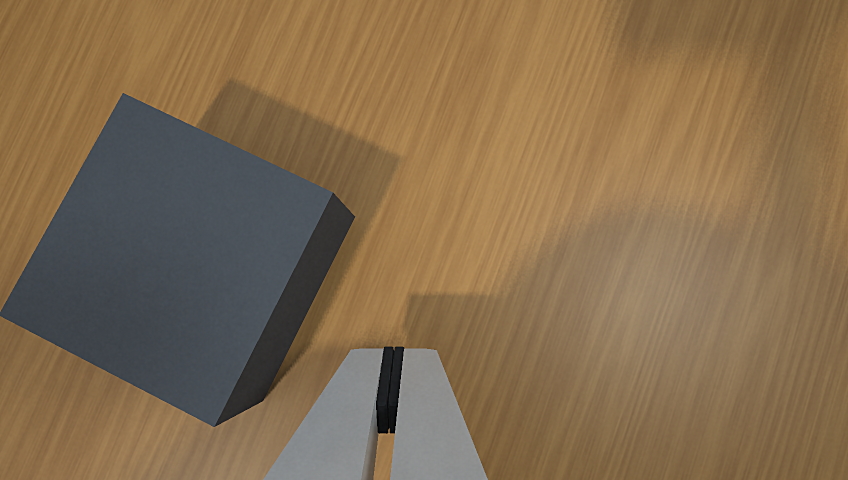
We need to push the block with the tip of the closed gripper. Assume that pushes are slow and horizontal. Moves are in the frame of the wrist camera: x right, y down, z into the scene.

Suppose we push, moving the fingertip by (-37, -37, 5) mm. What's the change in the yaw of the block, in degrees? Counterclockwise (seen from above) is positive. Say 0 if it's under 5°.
25

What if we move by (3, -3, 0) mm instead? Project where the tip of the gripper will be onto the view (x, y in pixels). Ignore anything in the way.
(408, 347)

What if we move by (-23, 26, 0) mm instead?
(295, 473)
